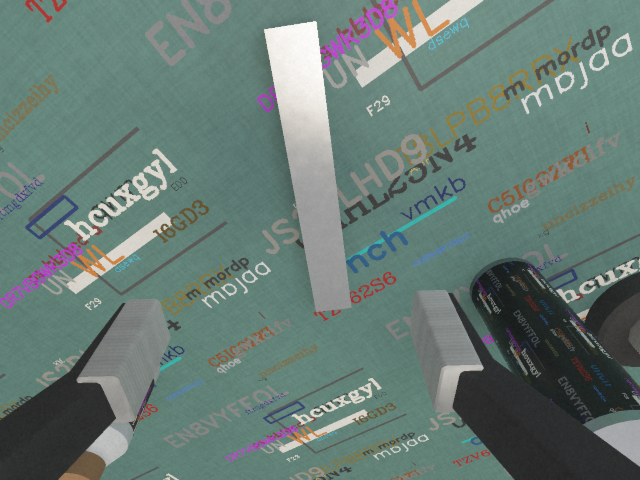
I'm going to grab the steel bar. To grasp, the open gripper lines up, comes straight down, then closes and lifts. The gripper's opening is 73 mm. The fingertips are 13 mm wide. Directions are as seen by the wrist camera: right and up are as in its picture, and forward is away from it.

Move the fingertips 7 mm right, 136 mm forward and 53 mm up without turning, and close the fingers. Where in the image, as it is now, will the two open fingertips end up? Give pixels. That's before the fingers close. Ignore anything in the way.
(259, 195) and (372, 191)

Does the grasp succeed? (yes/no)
yes

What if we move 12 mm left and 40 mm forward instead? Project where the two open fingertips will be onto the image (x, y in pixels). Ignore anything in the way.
(176, 299) and (359, 293)

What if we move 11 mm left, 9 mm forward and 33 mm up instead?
(143, 212) and (370, 205)

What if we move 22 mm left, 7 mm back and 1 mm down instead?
(79, 329) and (339, 321)
